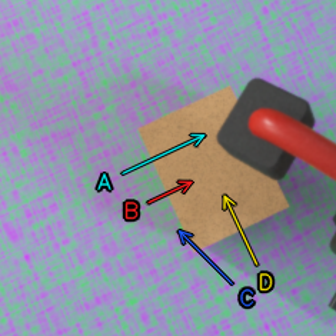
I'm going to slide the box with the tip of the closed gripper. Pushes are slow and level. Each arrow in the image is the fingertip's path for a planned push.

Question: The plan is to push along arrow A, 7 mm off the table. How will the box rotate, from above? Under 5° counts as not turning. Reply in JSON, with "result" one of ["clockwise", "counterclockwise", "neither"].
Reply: {"result": "clockwise"}

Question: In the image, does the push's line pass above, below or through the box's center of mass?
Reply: Above it

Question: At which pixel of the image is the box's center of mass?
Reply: (211, 169)

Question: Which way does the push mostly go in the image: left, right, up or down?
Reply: right
